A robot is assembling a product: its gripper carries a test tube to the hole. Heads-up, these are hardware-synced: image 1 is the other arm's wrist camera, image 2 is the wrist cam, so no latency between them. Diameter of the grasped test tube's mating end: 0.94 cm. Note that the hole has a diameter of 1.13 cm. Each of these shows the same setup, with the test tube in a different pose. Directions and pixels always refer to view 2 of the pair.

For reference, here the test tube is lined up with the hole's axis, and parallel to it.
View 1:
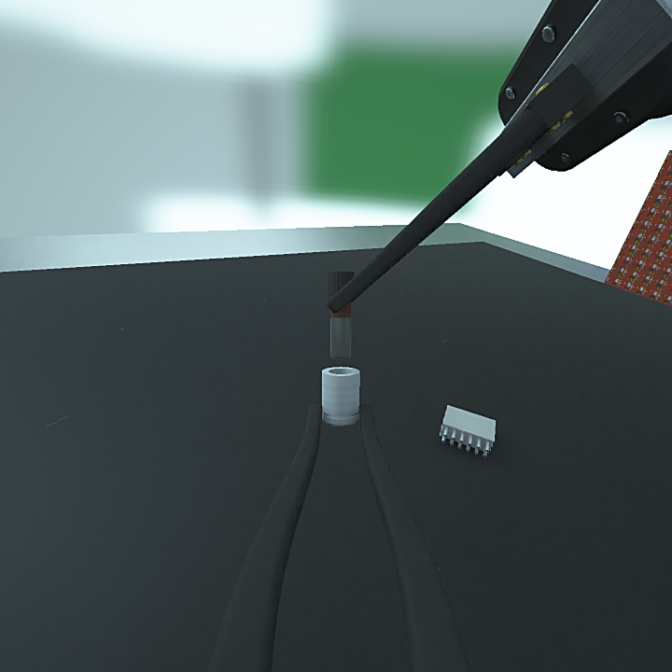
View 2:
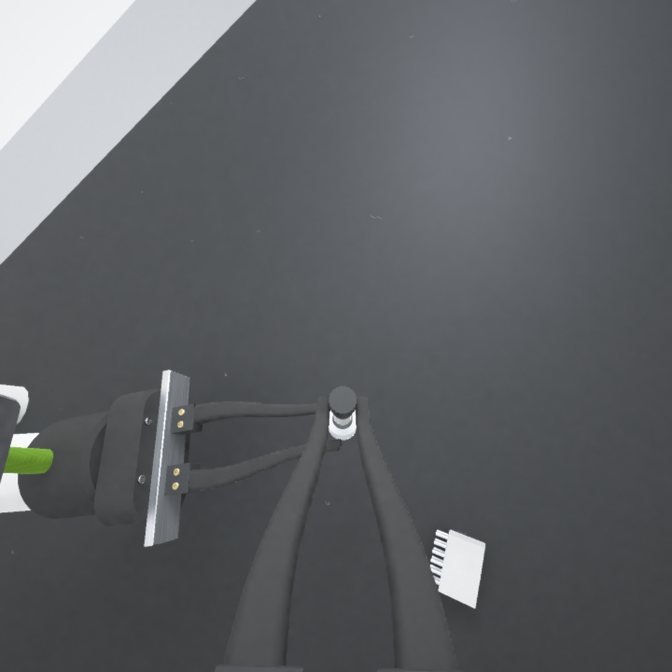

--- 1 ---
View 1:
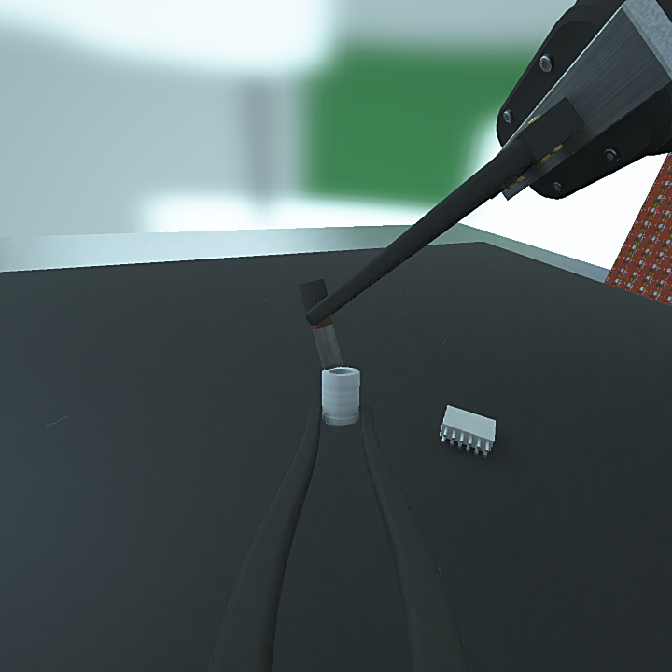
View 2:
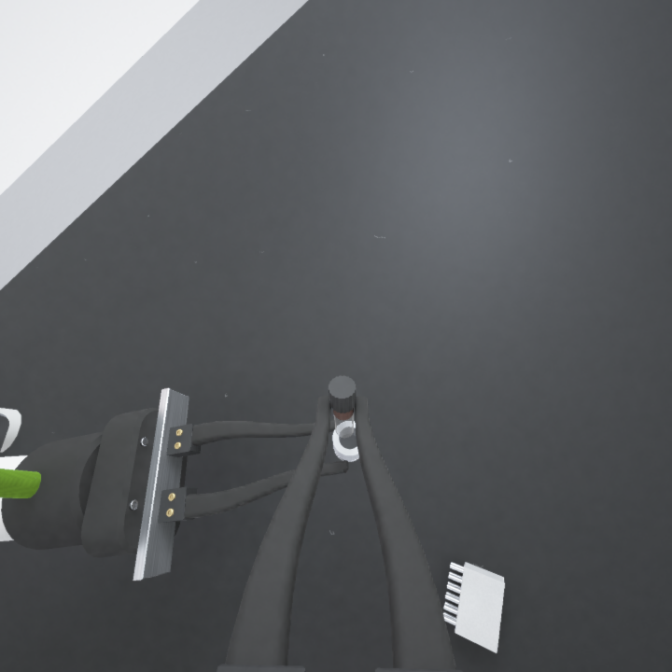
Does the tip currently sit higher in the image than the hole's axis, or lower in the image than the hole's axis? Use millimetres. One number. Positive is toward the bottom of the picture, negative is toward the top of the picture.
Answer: -3.2
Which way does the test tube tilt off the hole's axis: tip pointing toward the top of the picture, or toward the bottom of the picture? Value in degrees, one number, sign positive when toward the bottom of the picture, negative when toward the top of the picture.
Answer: 14
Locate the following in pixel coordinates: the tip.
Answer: [344, 430]
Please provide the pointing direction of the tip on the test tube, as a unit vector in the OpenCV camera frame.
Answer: [0.04, 0.68, 0.74]

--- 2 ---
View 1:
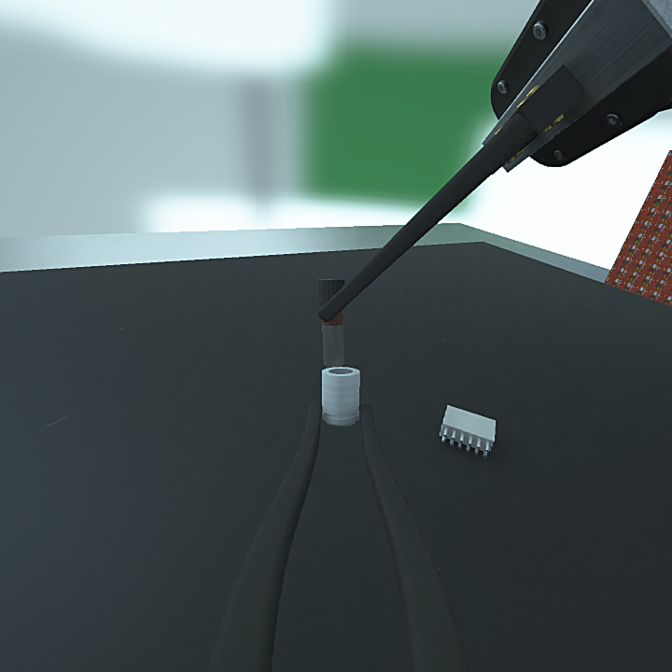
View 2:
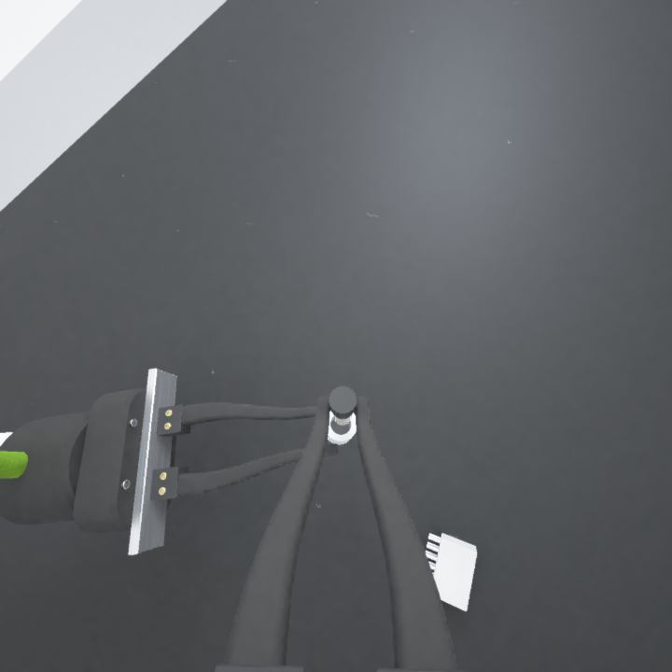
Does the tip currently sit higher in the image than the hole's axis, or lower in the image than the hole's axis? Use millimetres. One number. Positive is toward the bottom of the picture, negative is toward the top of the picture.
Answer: -3.3
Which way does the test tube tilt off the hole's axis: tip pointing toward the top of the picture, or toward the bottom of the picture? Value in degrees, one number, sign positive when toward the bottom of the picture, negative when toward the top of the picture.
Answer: 1
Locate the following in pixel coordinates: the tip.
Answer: [342, 416]
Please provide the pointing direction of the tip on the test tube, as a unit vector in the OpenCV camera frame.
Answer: [0.01, 0.40, 0.92]

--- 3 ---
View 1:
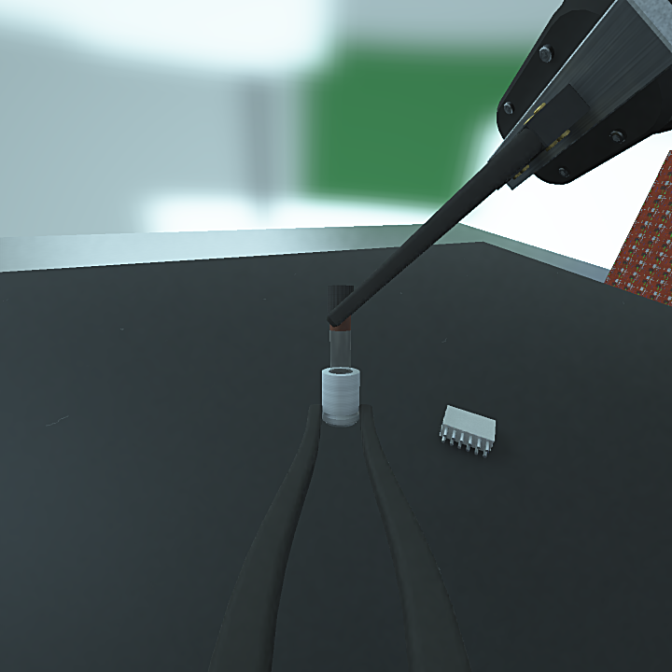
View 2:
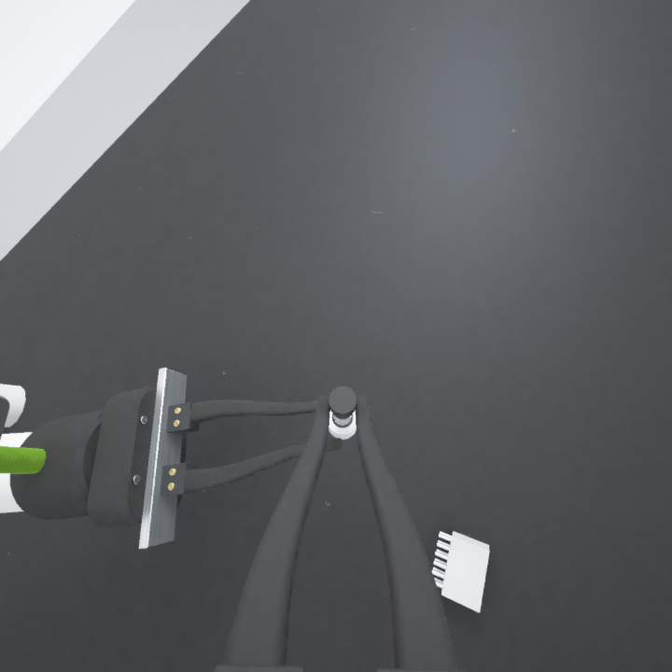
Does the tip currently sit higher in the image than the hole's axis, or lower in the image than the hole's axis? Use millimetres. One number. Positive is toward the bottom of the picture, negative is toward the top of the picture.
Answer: -0.2
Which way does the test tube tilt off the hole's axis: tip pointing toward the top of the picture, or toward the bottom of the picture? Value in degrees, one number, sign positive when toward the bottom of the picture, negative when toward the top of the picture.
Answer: 0
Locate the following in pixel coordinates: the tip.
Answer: [342, 416]
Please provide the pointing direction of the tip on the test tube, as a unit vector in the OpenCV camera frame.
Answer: [0.01, 0.40, 0.92]
